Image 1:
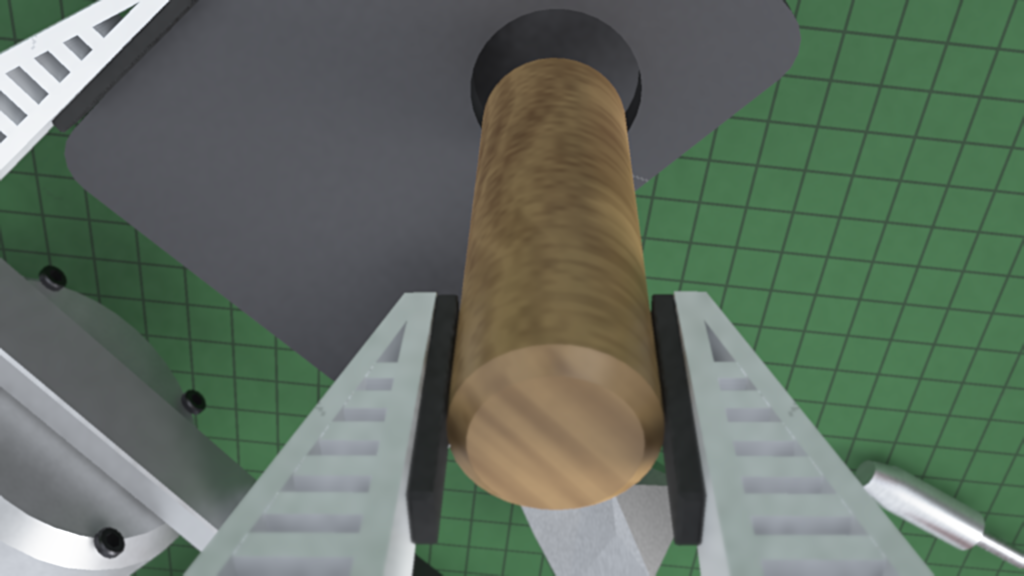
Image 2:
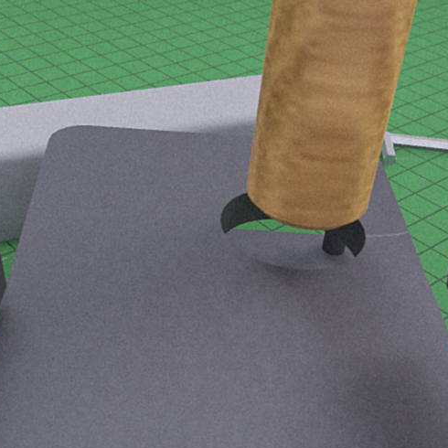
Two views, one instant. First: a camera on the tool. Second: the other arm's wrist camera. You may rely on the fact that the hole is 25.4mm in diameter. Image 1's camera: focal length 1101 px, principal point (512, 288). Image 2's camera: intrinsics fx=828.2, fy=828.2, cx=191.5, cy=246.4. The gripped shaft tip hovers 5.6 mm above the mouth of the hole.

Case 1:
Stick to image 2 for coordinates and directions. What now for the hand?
It's lined up and straight, so guide it straight in.
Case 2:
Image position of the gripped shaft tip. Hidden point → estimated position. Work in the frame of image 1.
(554, 119)
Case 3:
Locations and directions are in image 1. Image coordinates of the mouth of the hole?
(555, 92)
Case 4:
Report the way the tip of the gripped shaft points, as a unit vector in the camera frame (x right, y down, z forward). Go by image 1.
[0.03, -0.56, 0.83]
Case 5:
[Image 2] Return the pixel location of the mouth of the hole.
(292, 225)
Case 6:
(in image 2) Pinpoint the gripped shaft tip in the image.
(305, 203)
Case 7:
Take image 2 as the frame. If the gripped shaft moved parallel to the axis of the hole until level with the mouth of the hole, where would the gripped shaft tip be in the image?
(299, 230)
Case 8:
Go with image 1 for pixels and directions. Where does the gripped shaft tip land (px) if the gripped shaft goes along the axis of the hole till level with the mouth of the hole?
(553, 103)
